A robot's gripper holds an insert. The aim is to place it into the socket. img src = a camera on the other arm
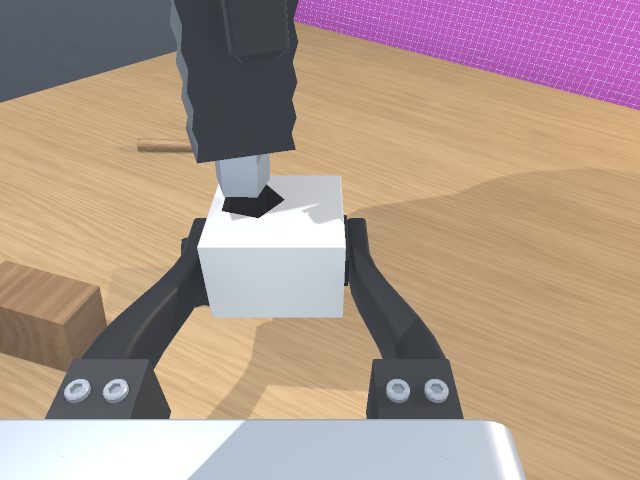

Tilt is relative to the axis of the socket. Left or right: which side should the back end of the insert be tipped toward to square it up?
Left
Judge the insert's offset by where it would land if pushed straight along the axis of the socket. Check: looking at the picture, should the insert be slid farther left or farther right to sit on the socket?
Farther right
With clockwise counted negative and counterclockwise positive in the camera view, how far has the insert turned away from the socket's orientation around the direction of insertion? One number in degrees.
+21°
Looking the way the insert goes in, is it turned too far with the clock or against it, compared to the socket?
Against it
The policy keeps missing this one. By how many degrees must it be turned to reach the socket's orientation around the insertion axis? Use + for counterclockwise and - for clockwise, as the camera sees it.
-21°
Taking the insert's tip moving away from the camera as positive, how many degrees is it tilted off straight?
3°
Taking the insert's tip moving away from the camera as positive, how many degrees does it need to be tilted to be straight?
-3°
